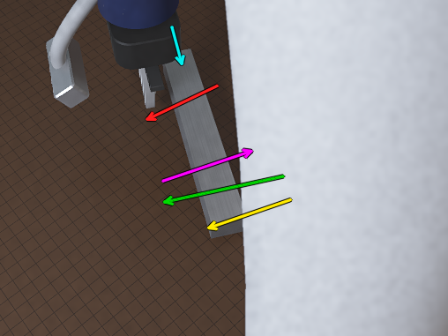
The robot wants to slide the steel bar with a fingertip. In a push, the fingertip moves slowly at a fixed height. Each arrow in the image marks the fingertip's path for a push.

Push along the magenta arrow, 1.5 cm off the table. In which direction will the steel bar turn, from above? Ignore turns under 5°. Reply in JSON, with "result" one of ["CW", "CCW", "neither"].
{"result": "CCW"}

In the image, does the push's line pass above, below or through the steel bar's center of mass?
Below it

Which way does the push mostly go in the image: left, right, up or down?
right
